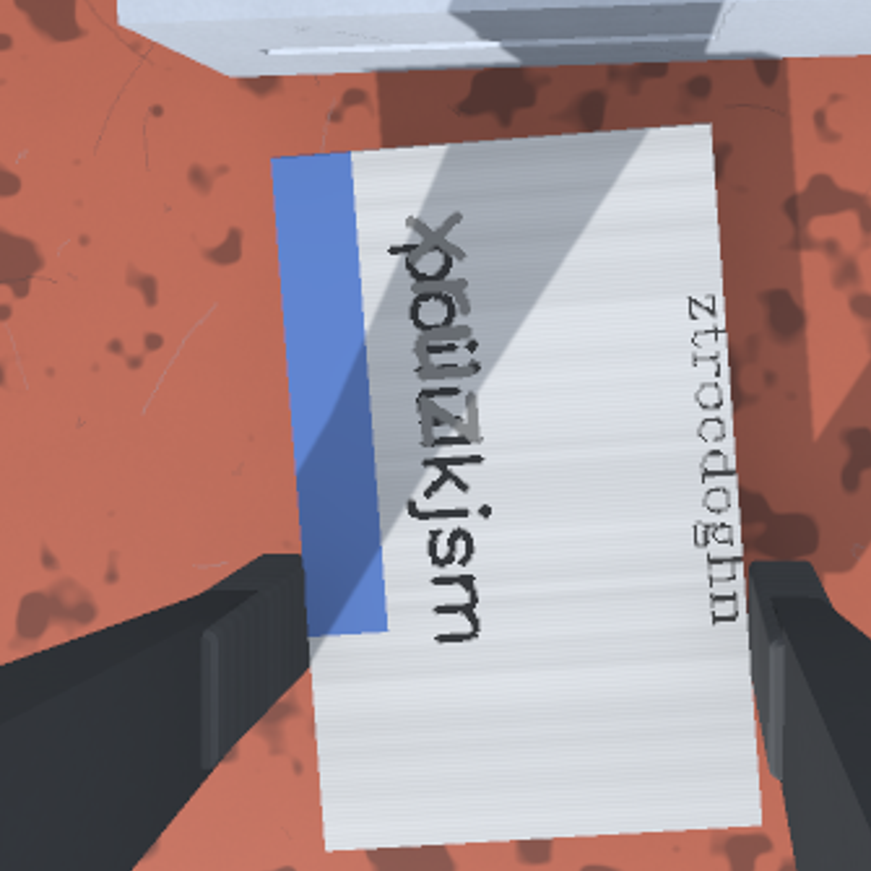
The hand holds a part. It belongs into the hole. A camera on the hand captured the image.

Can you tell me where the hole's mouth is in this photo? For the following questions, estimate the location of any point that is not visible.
(487, 44)
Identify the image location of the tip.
(490, 140)
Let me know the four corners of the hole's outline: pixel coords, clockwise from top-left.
(273, 50), (702, 35), (701, 38), (278, 53)
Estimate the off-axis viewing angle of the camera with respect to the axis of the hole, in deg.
74°
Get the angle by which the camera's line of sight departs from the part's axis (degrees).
80°
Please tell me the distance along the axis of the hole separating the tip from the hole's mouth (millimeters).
11.7 mm
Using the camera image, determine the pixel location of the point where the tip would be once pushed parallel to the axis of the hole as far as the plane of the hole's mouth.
(487, 44)
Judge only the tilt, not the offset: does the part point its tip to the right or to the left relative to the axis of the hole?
left
